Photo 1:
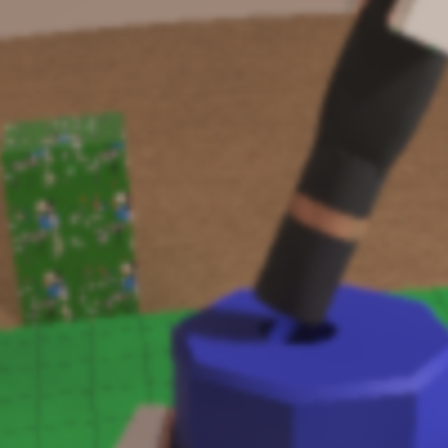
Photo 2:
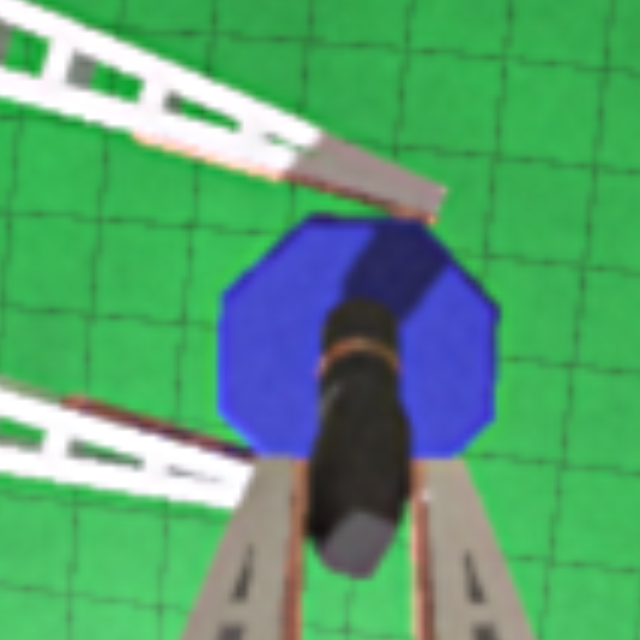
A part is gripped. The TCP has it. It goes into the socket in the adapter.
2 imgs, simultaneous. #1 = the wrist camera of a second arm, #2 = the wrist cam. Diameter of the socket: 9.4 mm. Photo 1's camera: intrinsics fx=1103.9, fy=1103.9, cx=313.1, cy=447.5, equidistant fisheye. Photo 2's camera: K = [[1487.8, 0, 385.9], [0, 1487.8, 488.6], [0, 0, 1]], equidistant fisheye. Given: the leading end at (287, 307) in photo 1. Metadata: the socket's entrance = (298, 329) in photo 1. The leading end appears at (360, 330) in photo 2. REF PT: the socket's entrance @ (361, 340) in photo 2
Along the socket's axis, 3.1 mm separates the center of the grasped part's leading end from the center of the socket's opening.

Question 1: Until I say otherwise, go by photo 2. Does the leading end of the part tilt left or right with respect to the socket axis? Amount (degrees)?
1° right
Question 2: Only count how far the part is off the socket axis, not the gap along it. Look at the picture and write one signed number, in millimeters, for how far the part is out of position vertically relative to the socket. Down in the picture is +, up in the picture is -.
-1.4 mm
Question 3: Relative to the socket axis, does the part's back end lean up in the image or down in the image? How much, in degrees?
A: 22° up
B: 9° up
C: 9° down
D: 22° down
D
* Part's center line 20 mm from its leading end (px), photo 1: (354, 150)
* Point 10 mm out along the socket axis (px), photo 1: (299, 249)
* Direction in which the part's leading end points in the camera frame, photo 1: [-0.38, 0.85, 0.35]
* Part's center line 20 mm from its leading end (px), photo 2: (359, 419)
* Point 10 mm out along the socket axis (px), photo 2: (361, 348)
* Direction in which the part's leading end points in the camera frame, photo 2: [-0.01, -0.55, 0.83]
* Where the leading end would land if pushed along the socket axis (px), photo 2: (360, 328)
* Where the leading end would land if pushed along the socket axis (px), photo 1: (287, 331)
